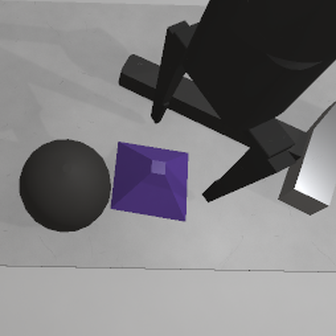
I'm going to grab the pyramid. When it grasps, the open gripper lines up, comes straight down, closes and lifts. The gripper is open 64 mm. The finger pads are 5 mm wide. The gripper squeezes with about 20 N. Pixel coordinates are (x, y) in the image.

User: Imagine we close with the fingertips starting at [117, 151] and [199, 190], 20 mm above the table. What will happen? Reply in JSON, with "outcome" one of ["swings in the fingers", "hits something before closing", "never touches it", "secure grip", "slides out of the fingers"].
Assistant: {"outcome": "slides out of the fingers"}
